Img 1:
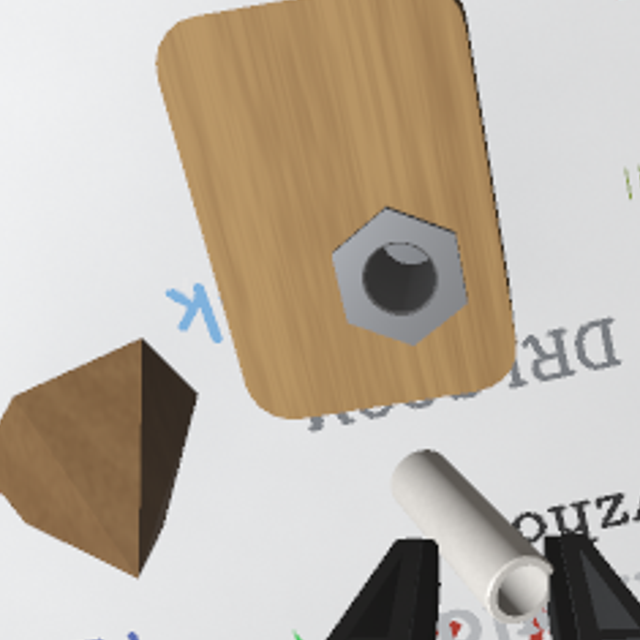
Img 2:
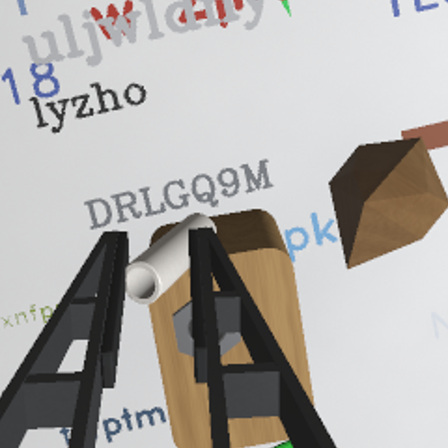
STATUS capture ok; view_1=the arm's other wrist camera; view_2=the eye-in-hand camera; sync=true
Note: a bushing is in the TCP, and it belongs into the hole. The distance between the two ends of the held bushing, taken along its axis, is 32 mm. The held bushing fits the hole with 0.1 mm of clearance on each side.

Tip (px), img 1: [421, 479]
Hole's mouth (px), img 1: [400, 279]
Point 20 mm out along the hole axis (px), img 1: [389, 326]
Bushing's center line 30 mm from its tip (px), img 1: [515, 583]
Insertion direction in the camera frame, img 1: [-0.02, -0.41, 0.91]
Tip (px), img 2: [199, 231]
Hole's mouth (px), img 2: [207, 329]
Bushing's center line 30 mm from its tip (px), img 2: [145, 279]
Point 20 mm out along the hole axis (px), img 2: [211, 372]
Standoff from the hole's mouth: 0.0042 m
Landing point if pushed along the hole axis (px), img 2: [198, 225]
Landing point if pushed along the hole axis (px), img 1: [422, 466]
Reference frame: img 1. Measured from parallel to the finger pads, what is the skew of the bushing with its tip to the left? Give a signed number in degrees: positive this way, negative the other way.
25
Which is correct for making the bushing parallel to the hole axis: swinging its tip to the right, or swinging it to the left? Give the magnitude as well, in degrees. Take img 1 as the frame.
Right, 25°
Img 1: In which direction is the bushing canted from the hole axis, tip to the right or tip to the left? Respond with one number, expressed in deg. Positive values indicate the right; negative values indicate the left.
-25
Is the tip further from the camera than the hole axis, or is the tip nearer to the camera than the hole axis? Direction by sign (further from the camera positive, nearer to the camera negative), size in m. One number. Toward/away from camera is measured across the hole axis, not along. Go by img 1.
0.0281
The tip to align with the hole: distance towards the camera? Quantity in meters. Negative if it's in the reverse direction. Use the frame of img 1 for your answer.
0.0281
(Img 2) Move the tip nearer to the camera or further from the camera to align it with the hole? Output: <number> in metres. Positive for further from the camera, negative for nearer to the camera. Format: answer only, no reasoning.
0.0290
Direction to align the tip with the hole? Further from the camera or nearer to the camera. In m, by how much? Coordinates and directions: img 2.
Further, 0.0290 m
